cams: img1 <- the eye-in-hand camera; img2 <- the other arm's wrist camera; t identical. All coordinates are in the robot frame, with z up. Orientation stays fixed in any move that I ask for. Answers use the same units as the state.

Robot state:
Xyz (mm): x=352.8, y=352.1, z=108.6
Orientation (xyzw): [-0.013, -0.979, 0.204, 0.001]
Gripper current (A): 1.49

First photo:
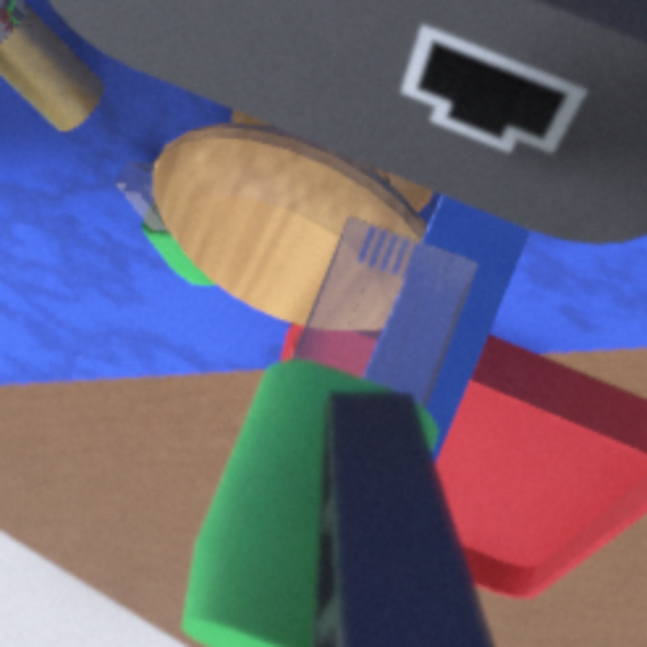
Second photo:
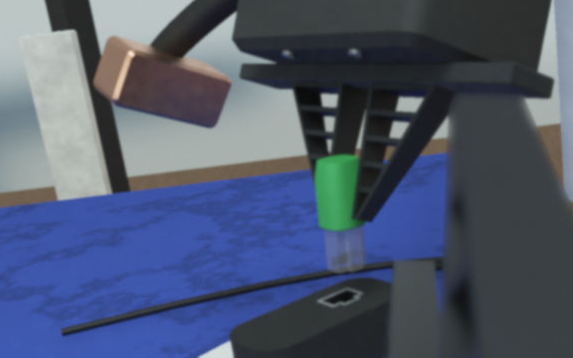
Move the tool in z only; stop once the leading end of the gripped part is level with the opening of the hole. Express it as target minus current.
x=0.0, y=0.0, z=-13.0
